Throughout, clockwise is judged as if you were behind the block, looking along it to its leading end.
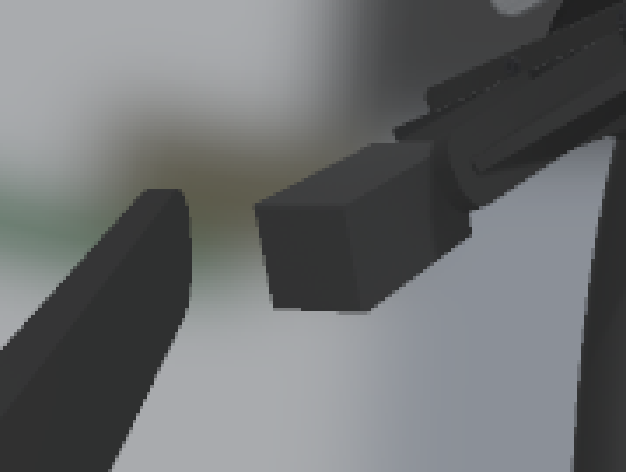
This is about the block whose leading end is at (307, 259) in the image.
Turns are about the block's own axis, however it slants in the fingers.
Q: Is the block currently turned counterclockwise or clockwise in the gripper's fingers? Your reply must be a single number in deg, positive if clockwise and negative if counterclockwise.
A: -17
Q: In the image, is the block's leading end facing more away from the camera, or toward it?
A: toward
